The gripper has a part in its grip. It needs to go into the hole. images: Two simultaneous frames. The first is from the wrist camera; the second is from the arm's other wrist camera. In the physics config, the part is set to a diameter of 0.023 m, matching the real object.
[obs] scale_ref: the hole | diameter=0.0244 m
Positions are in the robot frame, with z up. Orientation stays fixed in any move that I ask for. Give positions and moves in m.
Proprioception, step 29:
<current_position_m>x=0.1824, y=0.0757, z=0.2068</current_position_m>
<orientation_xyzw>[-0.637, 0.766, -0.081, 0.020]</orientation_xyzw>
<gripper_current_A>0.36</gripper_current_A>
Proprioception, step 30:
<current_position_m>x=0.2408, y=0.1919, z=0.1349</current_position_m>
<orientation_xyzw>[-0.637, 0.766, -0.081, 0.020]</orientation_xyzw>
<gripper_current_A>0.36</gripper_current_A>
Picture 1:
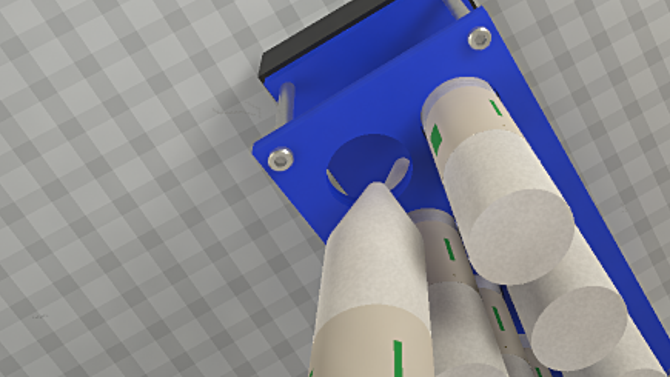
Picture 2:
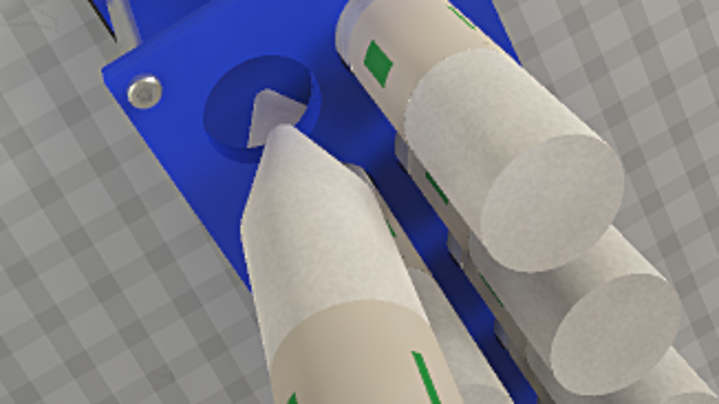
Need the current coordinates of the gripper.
x=0.2408, y=0.1919, z=0.1349
